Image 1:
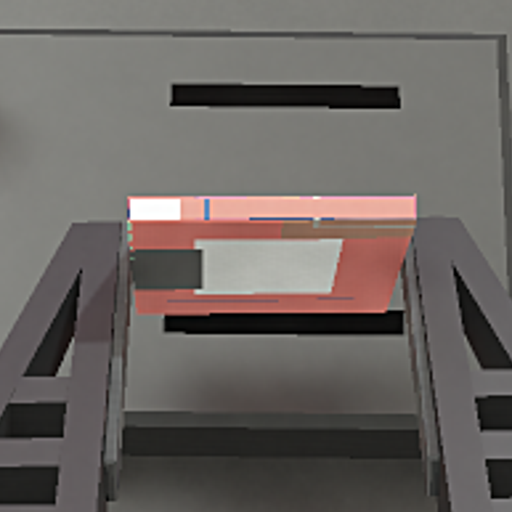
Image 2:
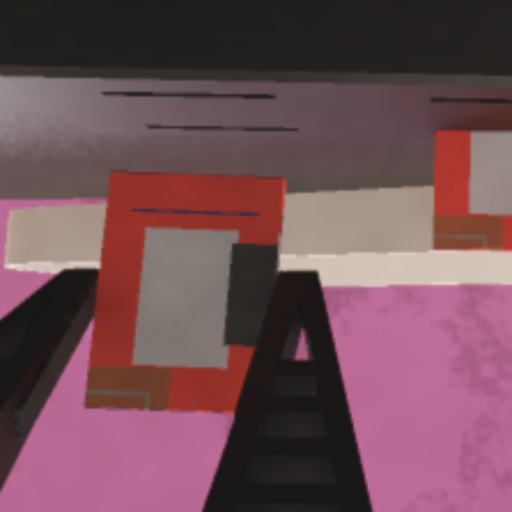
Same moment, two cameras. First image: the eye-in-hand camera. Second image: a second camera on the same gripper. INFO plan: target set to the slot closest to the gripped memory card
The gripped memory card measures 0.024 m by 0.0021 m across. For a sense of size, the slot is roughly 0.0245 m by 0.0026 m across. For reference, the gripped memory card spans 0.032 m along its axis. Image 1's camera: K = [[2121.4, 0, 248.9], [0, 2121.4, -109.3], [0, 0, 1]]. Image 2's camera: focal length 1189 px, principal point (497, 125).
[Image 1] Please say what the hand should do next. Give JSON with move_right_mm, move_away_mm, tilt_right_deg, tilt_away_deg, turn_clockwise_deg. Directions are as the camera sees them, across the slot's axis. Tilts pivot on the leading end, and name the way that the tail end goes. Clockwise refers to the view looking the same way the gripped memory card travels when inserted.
{"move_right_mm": 2.3, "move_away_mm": 1.5, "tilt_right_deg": -1, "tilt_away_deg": 2, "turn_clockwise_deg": 1}
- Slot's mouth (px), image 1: (284, 322)
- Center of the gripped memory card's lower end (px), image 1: (261, 303)
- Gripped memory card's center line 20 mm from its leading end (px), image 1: (267, 247)
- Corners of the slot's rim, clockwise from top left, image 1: (164, 308), (404, 310), (405, 336), (163, 333)
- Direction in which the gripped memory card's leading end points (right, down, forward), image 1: [-0.02, 0.42, 0.91]
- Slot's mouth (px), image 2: (189, 95)
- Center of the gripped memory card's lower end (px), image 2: (198, 175)
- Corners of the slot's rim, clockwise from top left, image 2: (99, 91), (274, 94), (277, 98), (104, 95)
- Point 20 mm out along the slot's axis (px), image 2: (180, 235)
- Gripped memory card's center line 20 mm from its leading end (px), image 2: (185, 320)
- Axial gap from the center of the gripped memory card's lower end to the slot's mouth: 11.7 mm
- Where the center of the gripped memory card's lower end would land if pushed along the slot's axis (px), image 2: (204, 93)
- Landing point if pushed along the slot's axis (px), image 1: (260, 335)
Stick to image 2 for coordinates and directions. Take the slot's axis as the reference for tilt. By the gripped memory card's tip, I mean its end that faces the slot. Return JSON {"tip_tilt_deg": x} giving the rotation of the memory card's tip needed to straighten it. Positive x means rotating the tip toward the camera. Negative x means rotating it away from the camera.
{"tip_tilt_deg": 2}
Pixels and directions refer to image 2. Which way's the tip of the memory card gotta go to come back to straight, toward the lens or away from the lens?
Toward
